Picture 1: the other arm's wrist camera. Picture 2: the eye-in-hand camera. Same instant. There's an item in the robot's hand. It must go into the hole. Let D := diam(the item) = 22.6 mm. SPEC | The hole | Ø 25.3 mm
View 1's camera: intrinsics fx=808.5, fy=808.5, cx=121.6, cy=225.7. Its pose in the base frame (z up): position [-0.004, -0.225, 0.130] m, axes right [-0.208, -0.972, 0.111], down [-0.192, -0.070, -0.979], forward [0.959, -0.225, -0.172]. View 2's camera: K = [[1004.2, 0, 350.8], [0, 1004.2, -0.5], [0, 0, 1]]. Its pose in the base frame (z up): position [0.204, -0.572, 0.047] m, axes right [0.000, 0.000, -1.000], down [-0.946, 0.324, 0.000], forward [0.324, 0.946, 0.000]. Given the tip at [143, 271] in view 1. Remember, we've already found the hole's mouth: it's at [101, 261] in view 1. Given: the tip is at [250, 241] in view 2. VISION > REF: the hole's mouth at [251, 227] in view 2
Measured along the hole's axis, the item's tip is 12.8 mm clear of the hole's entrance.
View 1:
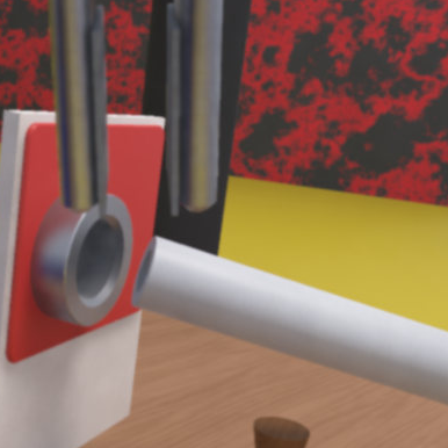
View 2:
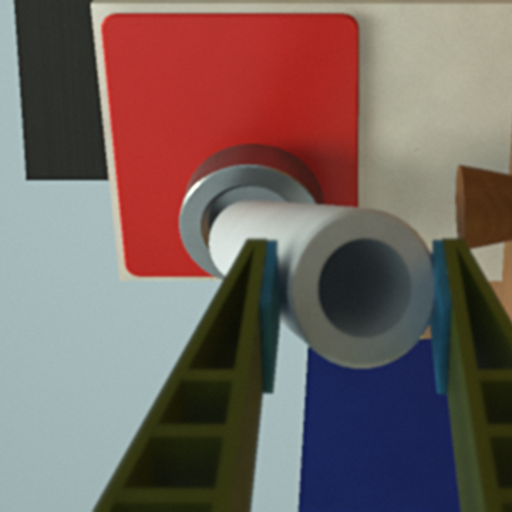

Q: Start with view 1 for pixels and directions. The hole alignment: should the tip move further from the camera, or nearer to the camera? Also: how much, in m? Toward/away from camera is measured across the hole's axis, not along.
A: 0.0046 m nearer
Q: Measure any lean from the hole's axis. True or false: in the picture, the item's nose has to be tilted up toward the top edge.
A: False
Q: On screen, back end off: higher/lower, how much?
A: Lower, 5°
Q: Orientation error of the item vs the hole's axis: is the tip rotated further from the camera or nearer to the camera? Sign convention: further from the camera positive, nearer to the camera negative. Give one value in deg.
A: -34
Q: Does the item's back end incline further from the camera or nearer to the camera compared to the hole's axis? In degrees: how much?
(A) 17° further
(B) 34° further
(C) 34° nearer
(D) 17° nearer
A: B
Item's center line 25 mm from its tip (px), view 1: [219, 295]
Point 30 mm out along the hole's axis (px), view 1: [189, 281]
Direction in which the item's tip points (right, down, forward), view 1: [-0.94, -0.31, -0.12]
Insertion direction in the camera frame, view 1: [-0.87, -0.18, 0.45]
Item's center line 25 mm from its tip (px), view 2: [262, 246]
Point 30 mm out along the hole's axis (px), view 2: [240, 294]
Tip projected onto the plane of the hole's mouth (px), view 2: [254, 214]
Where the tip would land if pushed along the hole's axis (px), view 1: [107, 262]
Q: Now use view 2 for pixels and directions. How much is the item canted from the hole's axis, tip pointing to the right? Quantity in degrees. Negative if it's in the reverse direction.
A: -7
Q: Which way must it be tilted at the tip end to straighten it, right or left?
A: right
